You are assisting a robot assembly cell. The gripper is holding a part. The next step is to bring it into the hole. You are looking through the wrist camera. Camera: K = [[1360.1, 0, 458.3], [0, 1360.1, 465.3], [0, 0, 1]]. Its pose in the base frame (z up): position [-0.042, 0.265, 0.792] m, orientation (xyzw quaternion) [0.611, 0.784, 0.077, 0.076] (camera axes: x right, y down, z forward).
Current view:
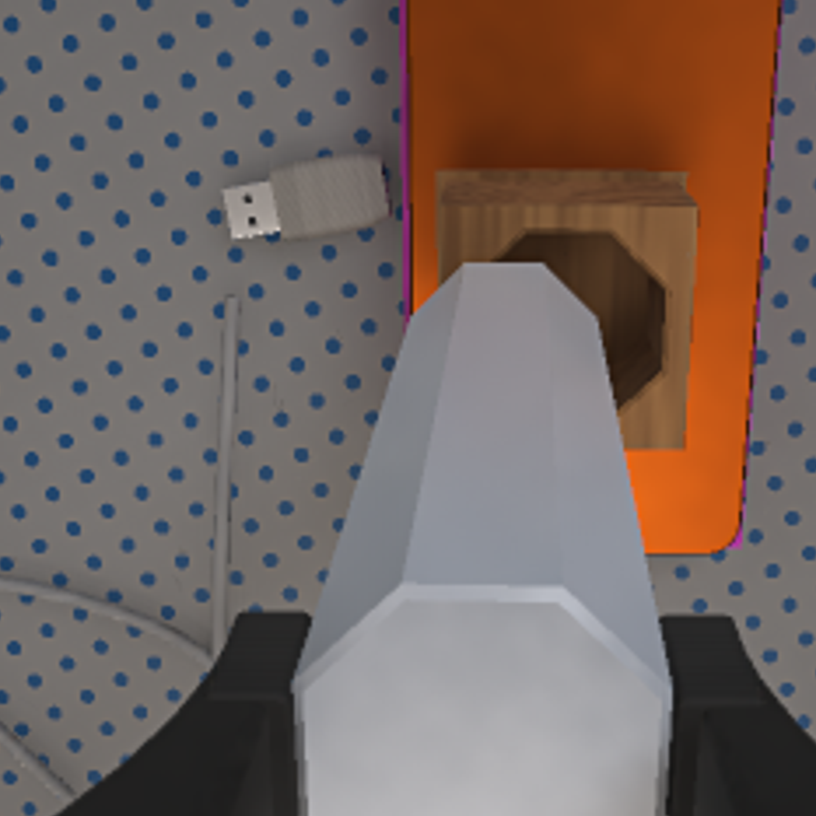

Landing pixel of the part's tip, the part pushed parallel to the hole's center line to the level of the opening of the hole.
[503, 346]
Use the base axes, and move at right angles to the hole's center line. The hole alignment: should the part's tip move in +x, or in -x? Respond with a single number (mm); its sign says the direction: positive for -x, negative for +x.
6.1
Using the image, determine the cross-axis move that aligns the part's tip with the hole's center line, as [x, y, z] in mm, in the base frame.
[-6.1, 11.5, 0.4]
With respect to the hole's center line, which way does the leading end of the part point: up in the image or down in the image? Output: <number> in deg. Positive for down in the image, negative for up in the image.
0
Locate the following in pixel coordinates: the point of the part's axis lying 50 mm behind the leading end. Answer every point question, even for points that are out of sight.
[499, 432]
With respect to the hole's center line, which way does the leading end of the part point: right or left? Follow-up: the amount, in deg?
right, 1°
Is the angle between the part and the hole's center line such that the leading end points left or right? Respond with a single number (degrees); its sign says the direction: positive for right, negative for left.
1
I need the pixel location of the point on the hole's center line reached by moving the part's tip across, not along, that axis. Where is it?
[566, 337]
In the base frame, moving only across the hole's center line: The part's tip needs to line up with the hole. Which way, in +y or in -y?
+y
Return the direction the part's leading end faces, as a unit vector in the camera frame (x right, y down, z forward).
[0.05, -0.35, 0.94]
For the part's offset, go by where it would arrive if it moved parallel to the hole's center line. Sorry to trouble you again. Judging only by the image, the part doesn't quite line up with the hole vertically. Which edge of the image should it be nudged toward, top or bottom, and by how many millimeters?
Top, 3.2 mm
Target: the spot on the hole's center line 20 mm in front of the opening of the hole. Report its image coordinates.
[570, 358]
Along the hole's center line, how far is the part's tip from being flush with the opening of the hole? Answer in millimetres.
Hard to tell when looking along the axis: probably 0 to 24 mm. A look from the side would settle it.
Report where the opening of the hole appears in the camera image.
[565, 331]
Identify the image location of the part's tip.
[503, 352]
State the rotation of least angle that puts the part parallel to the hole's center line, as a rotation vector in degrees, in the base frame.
[-1, 0, 0]
